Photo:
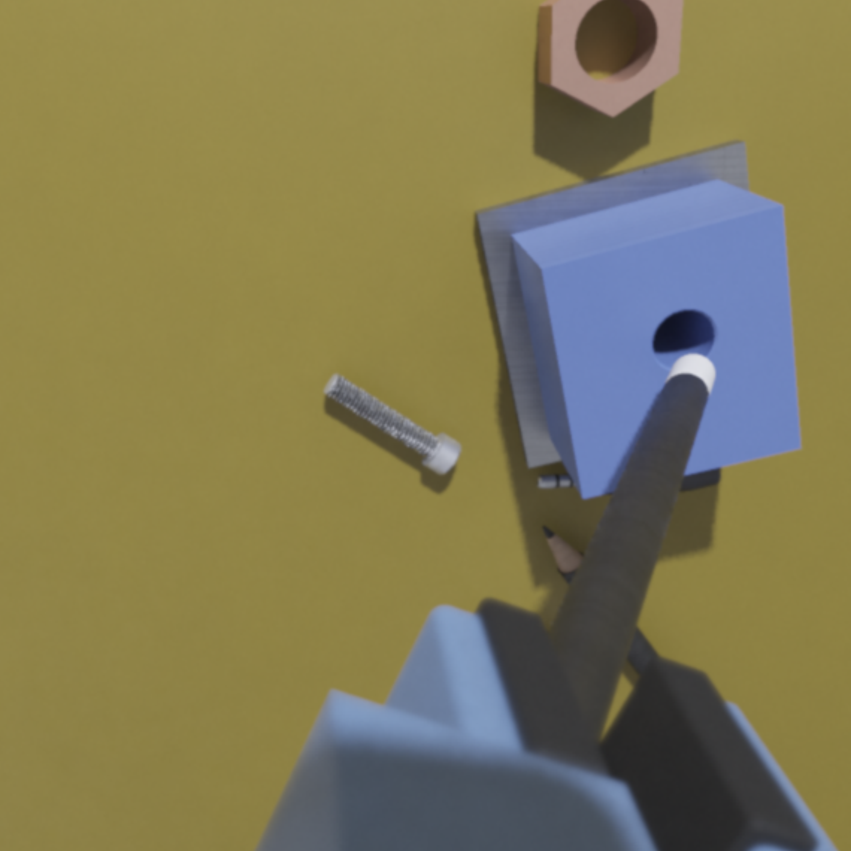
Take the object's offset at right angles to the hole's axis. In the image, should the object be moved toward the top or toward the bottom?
Top
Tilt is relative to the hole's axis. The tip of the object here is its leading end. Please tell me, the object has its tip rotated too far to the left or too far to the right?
Too far to the right.
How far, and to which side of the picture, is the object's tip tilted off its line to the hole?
25° to the right
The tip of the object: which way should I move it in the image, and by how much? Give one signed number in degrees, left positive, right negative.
25°
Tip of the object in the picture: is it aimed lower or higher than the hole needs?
lower
